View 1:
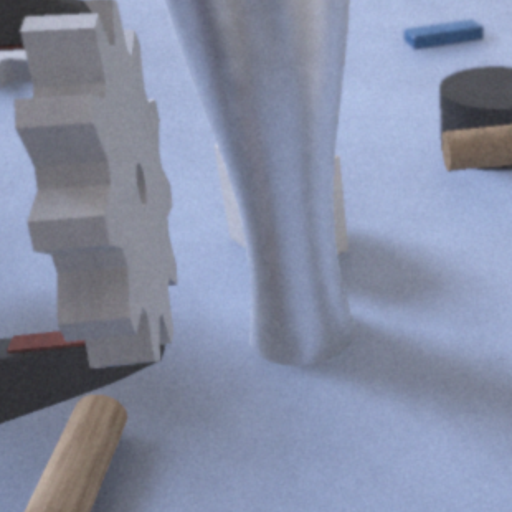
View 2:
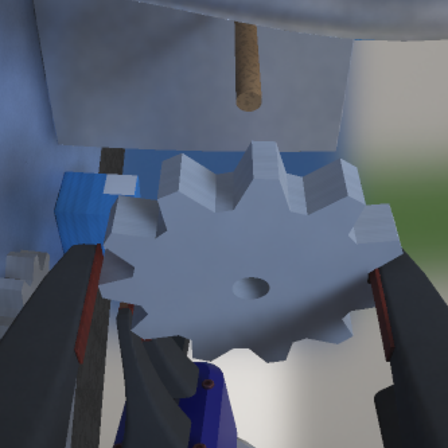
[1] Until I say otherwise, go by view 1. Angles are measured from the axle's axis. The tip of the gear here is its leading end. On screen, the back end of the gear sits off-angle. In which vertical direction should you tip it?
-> Down
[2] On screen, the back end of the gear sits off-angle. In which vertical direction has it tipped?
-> Up
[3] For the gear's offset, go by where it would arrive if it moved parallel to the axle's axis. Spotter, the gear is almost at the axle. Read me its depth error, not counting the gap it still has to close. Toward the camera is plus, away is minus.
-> -2.7 mm
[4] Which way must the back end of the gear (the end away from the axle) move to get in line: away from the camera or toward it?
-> Toward it
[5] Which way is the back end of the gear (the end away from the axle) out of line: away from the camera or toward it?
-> Away from the camera
